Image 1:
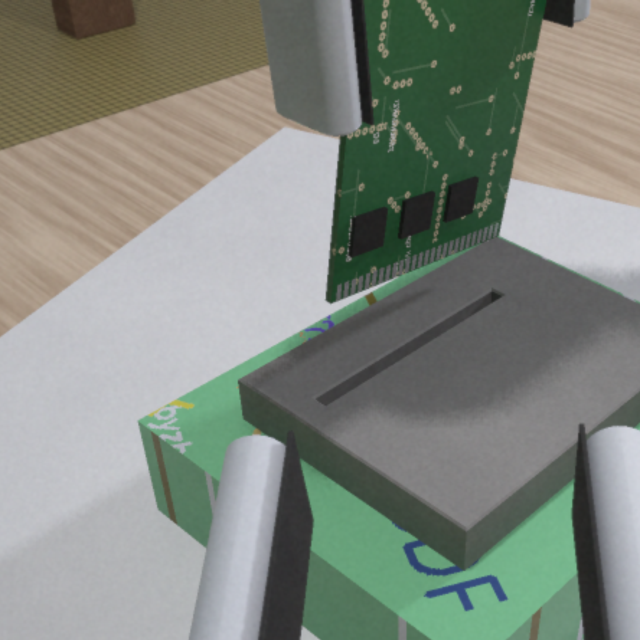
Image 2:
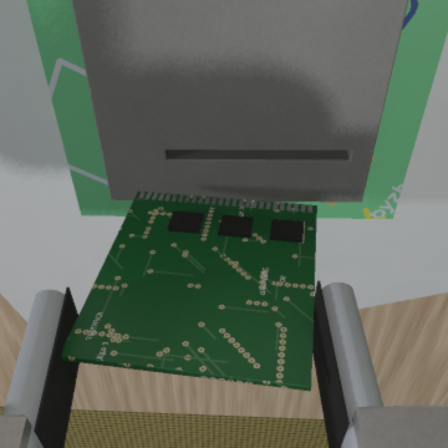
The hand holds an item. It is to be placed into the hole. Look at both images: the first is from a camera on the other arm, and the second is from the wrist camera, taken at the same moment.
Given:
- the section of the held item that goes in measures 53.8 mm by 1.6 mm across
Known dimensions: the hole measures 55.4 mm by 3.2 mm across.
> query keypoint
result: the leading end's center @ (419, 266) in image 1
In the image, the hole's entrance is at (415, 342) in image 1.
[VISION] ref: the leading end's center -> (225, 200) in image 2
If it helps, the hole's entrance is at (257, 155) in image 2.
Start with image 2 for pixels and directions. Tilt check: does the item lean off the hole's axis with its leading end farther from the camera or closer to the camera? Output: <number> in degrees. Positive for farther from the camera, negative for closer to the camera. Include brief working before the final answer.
Leading end at (225, 200)
50 mm back along its center line: (194, 321)
If it were straight, that would be at (220, 331)
The difference has a component of 8.1 px closer to the camera
At about 2.73 px/mm, that's 8.1 / 2.73 = 3.0 mm
Its rear end leans asin(3.0 / 50) = 3° that way, so its leading end points farther from the camera
Final answer: +3
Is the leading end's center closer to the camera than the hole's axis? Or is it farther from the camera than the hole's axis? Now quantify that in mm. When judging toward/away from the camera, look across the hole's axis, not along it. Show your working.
Image 2: leading end at (225, 200), hole at (257, 155)
Image 1: leading end at (419, 266), hole at (415, 342)
Let g be the gap along the axis, d the offset away from image 2's camera, and s the offset to the right in image 2
s ≈ -9.5 mm
In image 2 it looks 12.3 mm out along the axis: 0.54 g + 0.84 d + 0.05 s = 12.3
In image 1 it looks 16.5 mm out along the axis: 0.81 g + 0.39 d - 0.44 s = 16.5
Solving: g = 11.4 mm, d = 7.9 mm
Final answer: farther, 7.9 mm
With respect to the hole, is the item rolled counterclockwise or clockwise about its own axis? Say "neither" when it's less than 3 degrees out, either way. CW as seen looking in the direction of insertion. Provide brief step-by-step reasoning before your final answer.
Across its leading end, its midline runs from (140, 193) to (314, 207)
Matched to the hole, that would run from (140, 193) to (314, 207)
So it's rolled about 0°
Final answer: neither
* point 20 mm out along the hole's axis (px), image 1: (416, 262)
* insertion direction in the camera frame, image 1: [-0.04, 0.75, 0.65]
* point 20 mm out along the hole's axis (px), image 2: (259, 196)
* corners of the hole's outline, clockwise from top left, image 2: (165, 150), (351, 151), (349, 160), (166, 159)
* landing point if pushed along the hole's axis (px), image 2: (226, 177)
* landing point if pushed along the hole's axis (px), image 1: (418, 310)
